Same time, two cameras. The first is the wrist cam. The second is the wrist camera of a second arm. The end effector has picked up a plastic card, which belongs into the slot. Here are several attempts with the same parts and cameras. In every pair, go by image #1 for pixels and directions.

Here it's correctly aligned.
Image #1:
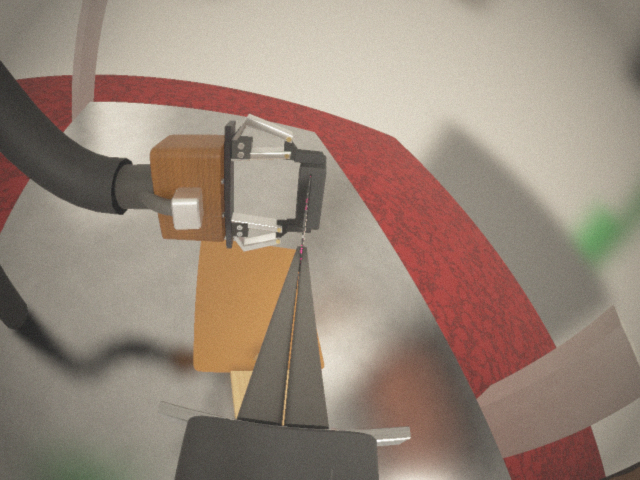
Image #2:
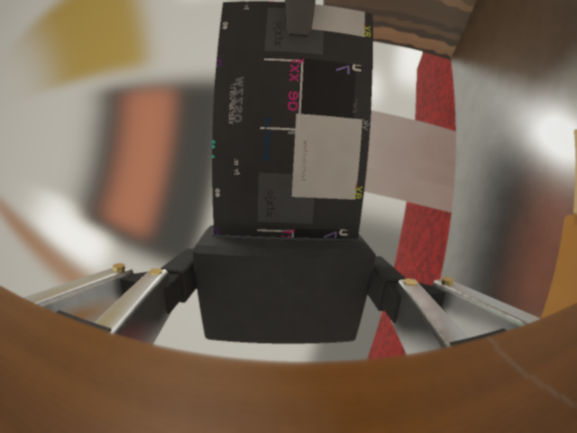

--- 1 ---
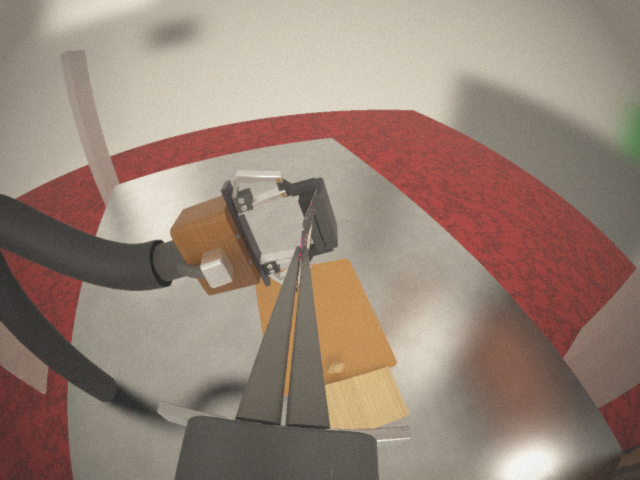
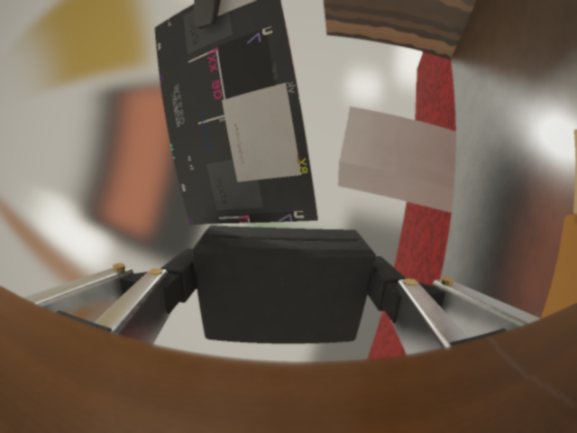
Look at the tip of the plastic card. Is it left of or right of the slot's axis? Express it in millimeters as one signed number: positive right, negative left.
-4.9
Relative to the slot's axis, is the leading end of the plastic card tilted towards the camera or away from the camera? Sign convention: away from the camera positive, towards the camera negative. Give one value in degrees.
11.6
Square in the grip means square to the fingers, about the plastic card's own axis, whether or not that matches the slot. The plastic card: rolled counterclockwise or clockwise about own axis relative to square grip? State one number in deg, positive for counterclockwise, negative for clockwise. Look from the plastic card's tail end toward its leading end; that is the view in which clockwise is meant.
-0.5
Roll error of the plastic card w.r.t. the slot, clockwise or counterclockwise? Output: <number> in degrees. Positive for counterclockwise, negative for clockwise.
-22.6

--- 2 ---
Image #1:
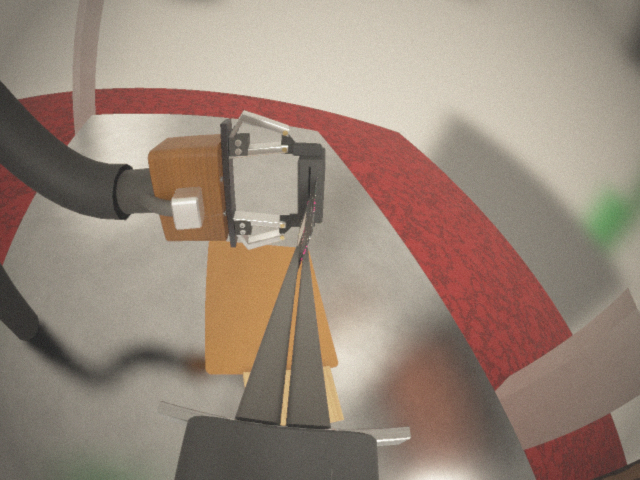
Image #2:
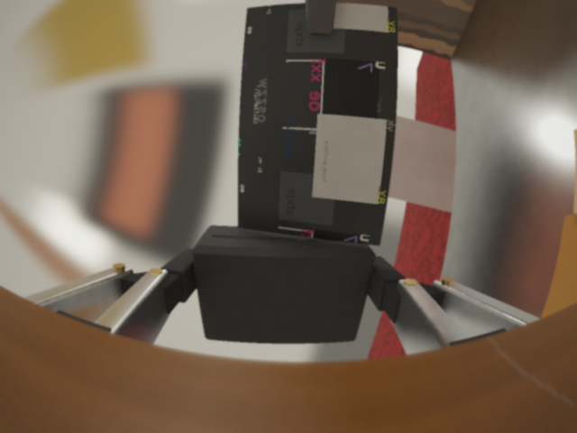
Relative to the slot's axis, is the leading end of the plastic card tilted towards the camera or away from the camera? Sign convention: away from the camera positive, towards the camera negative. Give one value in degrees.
0.0
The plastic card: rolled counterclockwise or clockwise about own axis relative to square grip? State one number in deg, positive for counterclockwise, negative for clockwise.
-11.6
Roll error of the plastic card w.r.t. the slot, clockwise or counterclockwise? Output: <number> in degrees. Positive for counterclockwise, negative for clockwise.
-15.7
